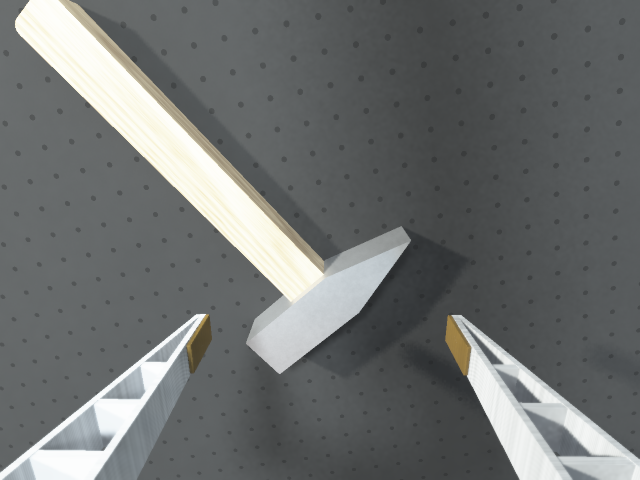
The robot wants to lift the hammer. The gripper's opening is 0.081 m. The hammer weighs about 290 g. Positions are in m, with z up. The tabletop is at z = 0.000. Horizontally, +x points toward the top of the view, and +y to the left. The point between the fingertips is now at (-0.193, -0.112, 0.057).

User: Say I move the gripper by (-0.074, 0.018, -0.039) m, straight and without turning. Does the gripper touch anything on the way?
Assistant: No
